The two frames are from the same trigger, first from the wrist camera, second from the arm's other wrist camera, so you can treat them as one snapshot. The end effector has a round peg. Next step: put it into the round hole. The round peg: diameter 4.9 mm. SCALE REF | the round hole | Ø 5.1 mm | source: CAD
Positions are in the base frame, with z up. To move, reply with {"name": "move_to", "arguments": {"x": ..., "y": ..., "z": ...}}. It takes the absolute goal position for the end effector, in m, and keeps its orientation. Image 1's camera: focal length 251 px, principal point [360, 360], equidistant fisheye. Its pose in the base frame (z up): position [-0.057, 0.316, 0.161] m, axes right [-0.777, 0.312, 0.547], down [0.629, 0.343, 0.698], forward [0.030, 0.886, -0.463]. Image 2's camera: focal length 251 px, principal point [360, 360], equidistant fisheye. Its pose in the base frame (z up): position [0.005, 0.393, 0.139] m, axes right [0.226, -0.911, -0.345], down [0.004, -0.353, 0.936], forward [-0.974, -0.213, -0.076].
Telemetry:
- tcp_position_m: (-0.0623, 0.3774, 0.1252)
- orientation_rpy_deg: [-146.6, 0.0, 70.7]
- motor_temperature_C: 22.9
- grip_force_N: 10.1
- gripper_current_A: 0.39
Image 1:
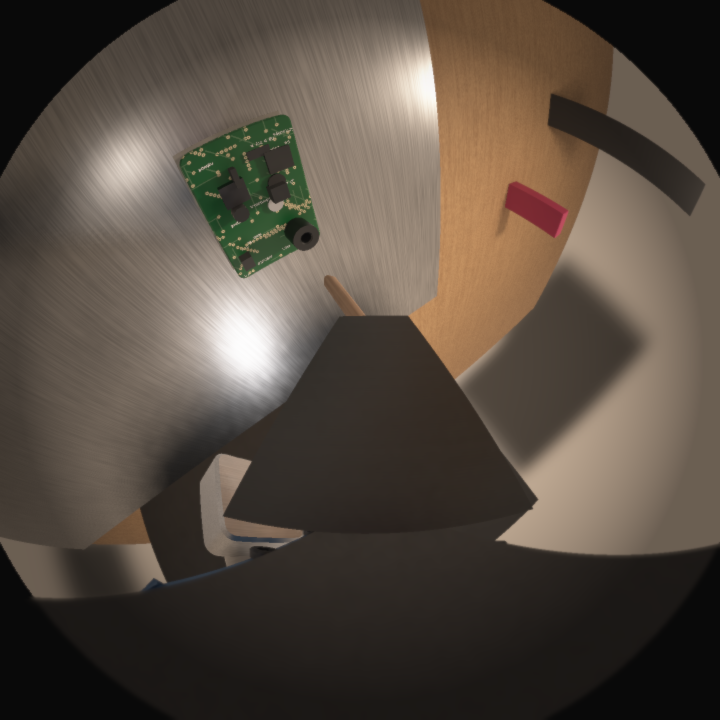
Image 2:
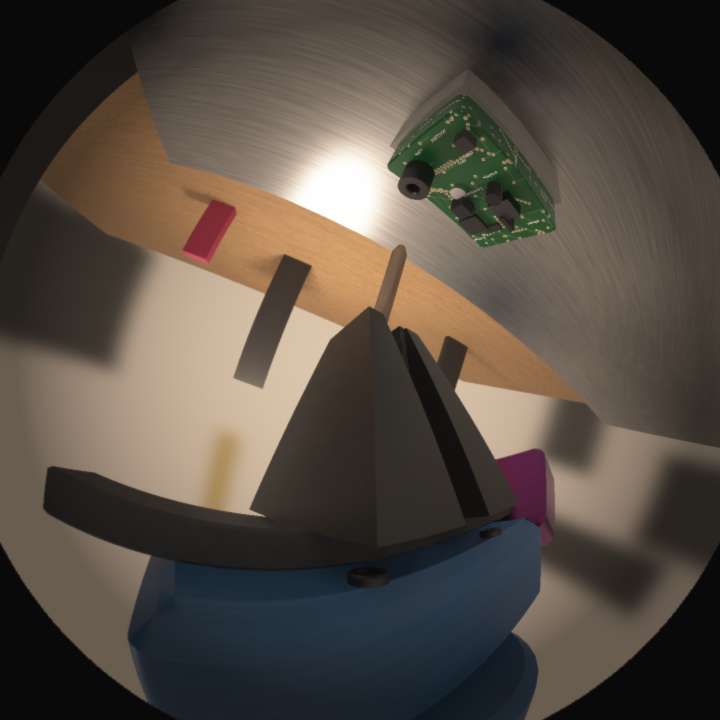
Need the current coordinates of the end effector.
(-0.0623, 0.3774, 0.1252)
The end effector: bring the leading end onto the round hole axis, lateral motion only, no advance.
{"name": "move_to", "arguments": {"x": -0.0683, "y": 0.3798, "z": 0.1252}}
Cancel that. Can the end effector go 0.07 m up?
{"name": "move_to", "arguments": {"x": -0.0623, "y": 0.3774, "z": 0.1952}}
